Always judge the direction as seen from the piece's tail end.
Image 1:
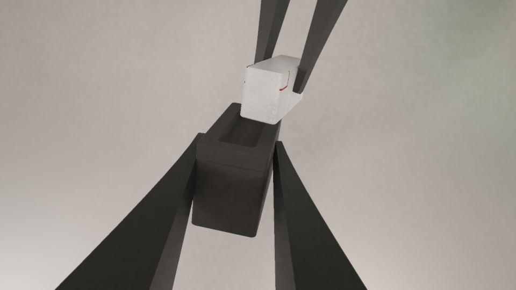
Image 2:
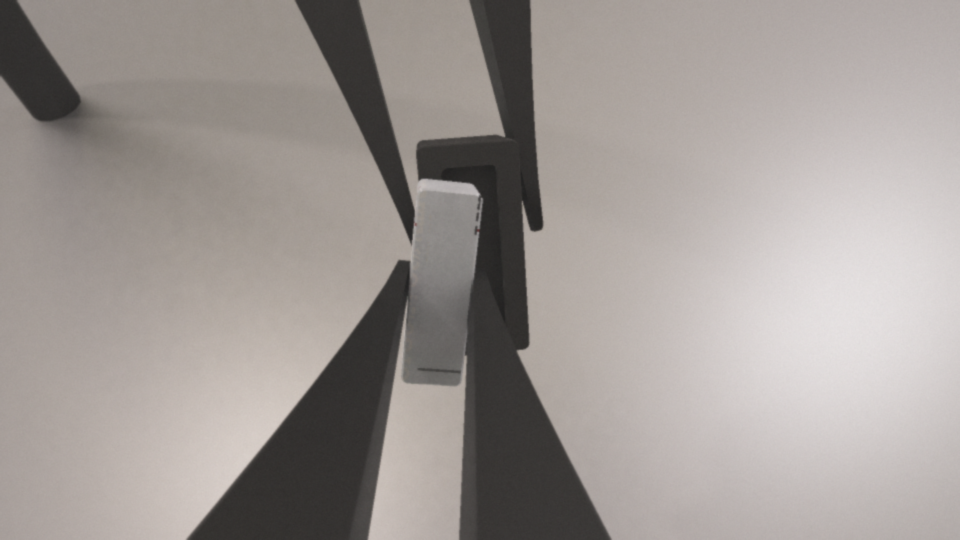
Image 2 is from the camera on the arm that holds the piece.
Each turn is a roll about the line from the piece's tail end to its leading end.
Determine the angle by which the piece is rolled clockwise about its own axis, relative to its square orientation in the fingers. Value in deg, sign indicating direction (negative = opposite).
0
